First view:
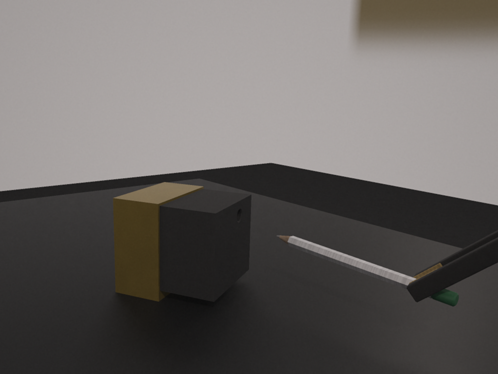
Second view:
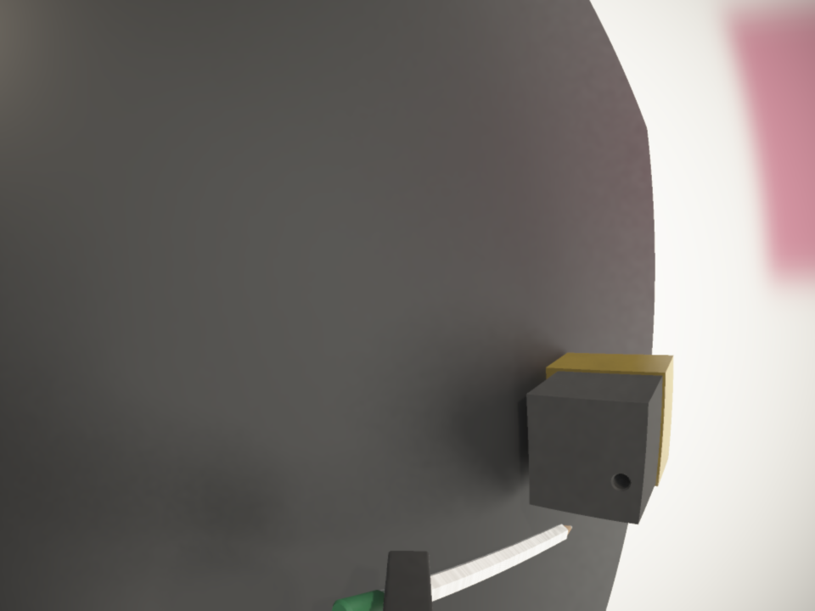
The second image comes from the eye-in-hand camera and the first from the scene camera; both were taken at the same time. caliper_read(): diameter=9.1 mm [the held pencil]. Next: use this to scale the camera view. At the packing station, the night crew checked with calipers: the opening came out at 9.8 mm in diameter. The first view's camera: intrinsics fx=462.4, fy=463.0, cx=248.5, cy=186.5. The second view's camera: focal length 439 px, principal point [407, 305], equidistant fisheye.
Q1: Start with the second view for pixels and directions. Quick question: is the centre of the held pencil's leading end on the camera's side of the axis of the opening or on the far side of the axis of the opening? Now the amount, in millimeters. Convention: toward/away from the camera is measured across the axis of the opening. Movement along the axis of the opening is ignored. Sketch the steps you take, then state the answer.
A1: The second view: leading end at [571, 526], opening at [620, 482]
The first view: leading end at [276, 235], opening at [239, 215]
Let g be the gap along the axis, d the offset away from the second view's camera, and s the offset to the right in the second view
s ≈ -10.2 mm
In the second view it looks 32.4 mm out along the axis: 0.54 g + 0.84 d + 0.03 s = 32.4
In the first view it looks 33.6 mm out along the axis: 0.93 g + 0.36 d + 0.05 s = 33.6
Solving: g = 28.8 mm, d = 20.4 mm
Answer: far side, 20.4 mm

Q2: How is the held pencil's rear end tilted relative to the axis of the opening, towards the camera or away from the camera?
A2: towards

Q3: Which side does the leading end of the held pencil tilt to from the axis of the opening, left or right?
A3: right
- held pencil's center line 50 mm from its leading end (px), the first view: [326, 253]
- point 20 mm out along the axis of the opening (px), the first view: [262, 218]
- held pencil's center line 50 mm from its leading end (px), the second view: [527, 548]
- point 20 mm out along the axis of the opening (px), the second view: [610, 500]
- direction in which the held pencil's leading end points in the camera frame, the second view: [0.68, 0.23, 0.69]
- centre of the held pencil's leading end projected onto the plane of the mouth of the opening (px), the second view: [590, 499]
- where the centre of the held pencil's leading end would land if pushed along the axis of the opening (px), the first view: [245, 231]

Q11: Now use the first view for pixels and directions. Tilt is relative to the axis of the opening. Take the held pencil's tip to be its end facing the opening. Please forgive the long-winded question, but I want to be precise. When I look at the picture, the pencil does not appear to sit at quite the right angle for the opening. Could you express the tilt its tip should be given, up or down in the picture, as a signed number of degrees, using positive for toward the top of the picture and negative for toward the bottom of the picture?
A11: -9°

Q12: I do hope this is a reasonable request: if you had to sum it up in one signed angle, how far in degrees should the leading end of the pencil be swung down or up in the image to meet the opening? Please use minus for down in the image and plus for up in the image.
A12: -9°

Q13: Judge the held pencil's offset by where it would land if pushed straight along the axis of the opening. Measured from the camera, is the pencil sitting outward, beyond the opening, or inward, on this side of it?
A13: Outward

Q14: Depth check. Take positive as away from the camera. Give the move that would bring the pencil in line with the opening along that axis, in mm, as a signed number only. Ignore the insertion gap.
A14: -19.0

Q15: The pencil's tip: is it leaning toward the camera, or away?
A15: away

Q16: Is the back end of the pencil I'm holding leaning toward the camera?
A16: Yes.
